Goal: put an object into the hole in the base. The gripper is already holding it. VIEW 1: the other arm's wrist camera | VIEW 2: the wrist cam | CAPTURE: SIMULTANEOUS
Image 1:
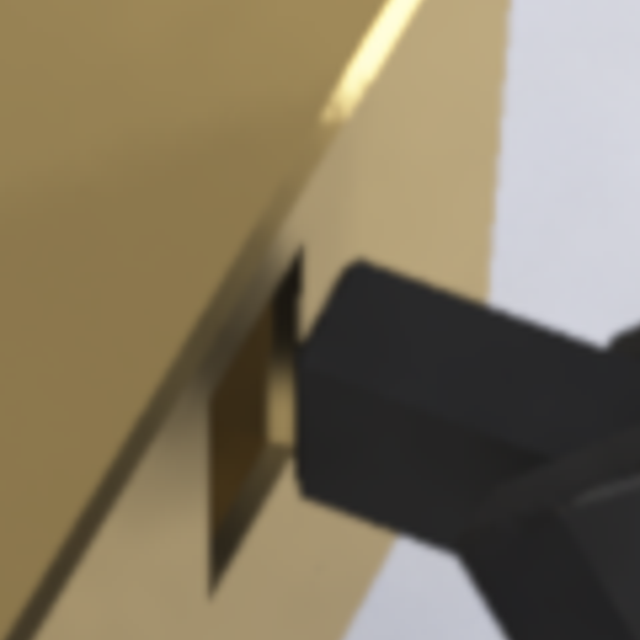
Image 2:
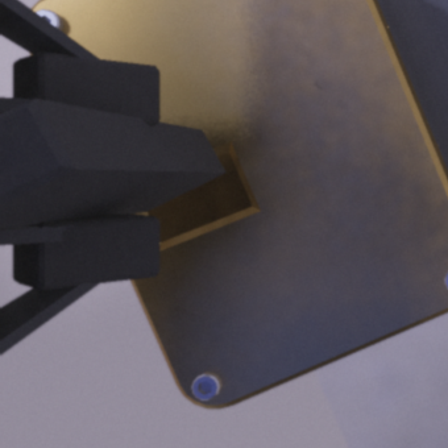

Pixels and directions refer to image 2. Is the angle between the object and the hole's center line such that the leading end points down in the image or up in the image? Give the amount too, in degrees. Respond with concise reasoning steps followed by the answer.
Leading end at (176, 170)
30 mm back along its center line: (83, 168)
If it were straight, that would be at (78, 170)
The difference has a component of 1.5 px up in the image
At about 7.4 px/mm, that's 1.5 / 7.4 = 0.2 mm
Its rear end leans asin(0.2 / 30) = 0° that way
So: 0 degrees
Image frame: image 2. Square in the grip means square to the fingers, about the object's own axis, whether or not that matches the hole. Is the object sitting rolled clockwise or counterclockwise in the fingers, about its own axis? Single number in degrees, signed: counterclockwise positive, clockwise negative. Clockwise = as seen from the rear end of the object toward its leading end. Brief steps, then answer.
Across its leading end, its midline runs from (166, 153) to (186, 188)
Square in the fingers, that would run from (176, 150) to (176, 190)
So it's rolled about 28° counterclockwise
So: +28
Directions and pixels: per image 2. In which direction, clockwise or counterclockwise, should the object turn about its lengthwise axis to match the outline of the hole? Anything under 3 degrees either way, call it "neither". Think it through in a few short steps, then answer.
Across its leading end, its midline runs from (166, 153) to (186, 188)
Matched to the hole, that would run from (168, 152) to (184, 189)
So it's rolled about 6° counterclockwise
So: Clockwise
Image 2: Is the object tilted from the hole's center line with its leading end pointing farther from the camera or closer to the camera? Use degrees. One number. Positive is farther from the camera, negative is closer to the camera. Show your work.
Leading end at (176, 170)
30 mm back along its center line: (83, 168)
If it were straight, that would be at (78, 170)
The difference has a component of 4.9 px closer to the camera
At about 8.04 px/mm, that's 4.9 / 8.04 = 0.6 mm
Its rear end leans asin(0.6 / 30) = 1° that way, so its leading end points farther from the camera
So: +1
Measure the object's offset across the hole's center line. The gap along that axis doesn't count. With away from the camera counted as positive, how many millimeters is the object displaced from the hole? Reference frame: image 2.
1.7 mm
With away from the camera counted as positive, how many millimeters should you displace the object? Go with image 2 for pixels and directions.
-1.7 mm
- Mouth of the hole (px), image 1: (255, 424)
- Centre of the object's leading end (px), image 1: (317, 374)
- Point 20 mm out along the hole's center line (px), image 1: (557, 533)
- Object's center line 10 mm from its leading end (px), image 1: (465, 430)
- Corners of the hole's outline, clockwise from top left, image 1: (294, 270), (289, 448), (217, 575), (218, 398)
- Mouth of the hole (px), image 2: (191, 197)
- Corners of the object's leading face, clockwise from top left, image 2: (130, 170), (202, 135), (221, 170), (150, 205)
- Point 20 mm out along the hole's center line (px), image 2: (137, 202)
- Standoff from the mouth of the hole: 1.9 mm
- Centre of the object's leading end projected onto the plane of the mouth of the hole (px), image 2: (180, 170)
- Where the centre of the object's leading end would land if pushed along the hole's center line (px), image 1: (290, 364)
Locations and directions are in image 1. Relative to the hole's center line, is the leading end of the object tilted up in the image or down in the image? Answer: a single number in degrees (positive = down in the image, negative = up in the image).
-1
